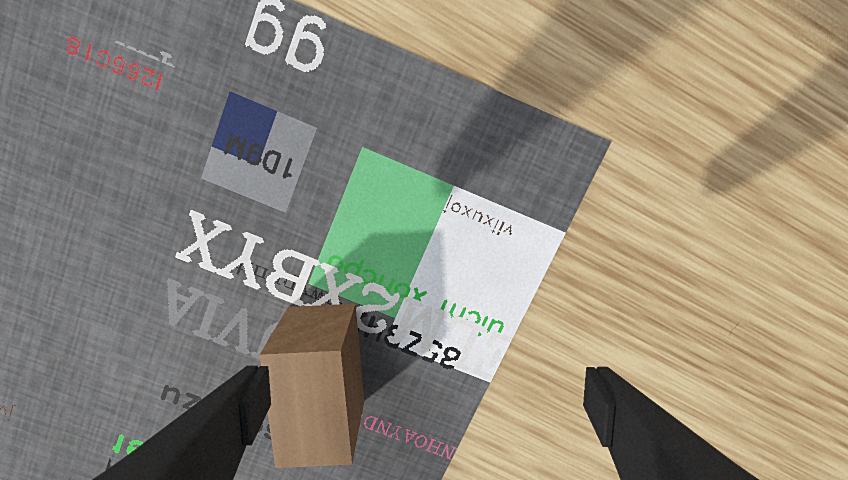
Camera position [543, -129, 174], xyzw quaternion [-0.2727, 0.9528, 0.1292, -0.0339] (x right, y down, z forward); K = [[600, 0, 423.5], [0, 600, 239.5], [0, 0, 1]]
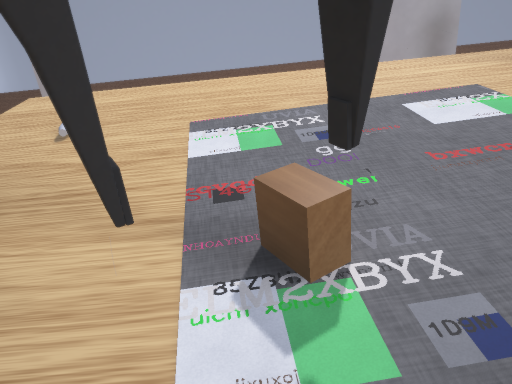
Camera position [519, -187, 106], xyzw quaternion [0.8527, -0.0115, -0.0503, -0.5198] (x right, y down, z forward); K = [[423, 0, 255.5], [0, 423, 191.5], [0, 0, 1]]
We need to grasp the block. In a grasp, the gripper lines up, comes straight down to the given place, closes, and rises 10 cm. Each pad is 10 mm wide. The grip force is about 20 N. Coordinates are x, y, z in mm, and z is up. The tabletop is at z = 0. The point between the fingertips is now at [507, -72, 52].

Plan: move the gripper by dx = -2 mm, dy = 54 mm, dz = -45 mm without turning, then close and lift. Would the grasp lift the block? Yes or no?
No

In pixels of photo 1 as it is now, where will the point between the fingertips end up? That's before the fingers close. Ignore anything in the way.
[343, 448]

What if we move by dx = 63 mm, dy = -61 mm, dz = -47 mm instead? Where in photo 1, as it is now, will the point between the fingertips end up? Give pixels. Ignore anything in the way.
[347, 6]

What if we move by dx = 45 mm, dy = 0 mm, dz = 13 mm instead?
[228, 308]

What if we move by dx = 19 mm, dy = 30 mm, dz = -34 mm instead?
[315, 374]

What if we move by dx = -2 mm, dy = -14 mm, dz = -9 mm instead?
[465, 325]
